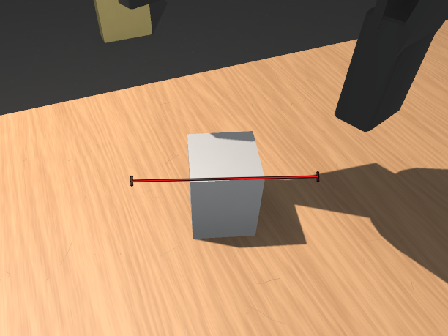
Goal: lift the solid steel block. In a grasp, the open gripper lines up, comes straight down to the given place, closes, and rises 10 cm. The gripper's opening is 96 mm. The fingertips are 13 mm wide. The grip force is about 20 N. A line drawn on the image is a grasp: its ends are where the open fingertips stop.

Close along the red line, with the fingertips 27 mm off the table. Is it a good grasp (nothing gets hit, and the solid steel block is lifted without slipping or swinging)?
Yes
